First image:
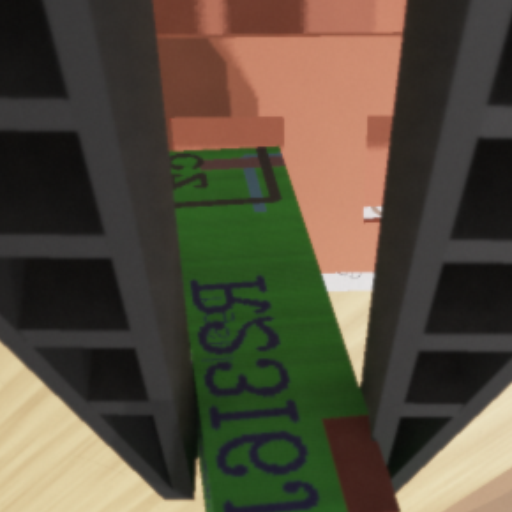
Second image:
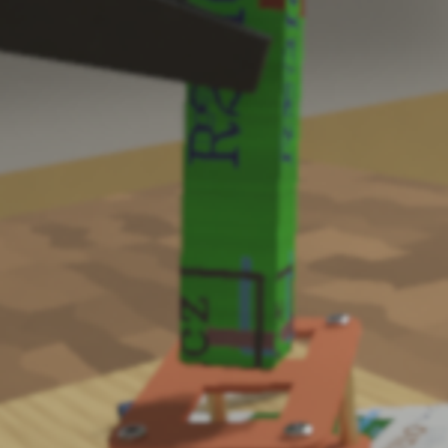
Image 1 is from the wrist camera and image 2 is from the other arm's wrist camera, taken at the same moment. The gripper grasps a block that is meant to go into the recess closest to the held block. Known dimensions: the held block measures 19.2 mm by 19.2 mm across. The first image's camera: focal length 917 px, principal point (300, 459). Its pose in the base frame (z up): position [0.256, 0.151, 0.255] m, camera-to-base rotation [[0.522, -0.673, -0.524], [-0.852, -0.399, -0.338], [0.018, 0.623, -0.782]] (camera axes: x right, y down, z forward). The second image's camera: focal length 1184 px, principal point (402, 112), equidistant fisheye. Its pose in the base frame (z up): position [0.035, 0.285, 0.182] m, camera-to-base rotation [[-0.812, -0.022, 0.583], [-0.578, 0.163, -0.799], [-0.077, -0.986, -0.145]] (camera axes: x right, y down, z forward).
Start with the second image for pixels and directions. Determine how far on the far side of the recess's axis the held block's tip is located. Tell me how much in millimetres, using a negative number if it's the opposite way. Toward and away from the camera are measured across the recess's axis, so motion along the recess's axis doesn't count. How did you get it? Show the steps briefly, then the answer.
The second image: tip at (237, 359), recess at (238, 401)
The first image: tip at (223, 199), recess at (229, 172)
Let g be the gap along the axis, d the offset away from the second image's camera, and s the offset to the right in the second image
s ≈ 0.7 mm
In the second image it looks 8.5 mm out along the axis: 0.93 g + 0.37 d = 8.5
In the first image it looks -0.6 mm across the axis (right is positive): 0.92 d + 0.39 s = -0.6
Solving: g = 9.5 mm, d = -0.9 mm
So: -0.9

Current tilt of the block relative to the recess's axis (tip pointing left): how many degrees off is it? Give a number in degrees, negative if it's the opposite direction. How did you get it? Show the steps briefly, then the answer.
Tip at (237, 359)
50 mm back along its center line: (244, 109)
If it were straight, that would be at (209, 113)
The difference has a component of 35.1 px right
At about 5.13 px/mm, that's 35.1 / 5.13 = 6.8 mm
Its rear end leans asin(6.8 / 50) = 8° that way, so its tip points left
So: 8

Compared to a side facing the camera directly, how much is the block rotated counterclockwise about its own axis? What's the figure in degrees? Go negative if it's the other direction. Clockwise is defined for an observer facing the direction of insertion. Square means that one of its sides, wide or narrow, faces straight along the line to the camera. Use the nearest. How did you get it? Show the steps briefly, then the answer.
Across its tip, its midline runs from (195, 356) to (280, 362)
Square to the camera, that would run from (193, 358) to (280, 360)
So it's rolled about 13° clockwise
So: -13

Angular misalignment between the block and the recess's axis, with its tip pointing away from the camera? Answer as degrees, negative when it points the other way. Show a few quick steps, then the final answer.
If it were straight, the block would be seen about 71° from end-on
It's seen about 78° from end-on
Its rear end leans 78 - 71 = 7° away from the camera, so its tip points toward the camera
So: -7

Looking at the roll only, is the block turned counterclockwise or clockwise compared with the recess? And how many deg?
Clockwise, 1°
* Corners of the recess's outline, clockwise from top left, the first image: (169, 117), (283, 116), (285, 223), (179, 225)
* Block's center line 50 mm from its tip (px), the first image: (263, 380)
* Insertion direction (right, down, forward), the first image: [-0.02, -0.62, 0.78]
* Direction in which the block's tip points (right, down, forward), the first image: [-0.17, -0.69, 0.70]
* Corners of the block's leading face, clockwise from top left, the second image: (183, 364), (206, 347), (288, 353), (271, 371)
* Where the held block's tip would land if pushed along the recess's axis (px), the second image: (242, 402)
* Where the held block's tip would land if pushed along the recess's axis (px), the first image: (225, 178)
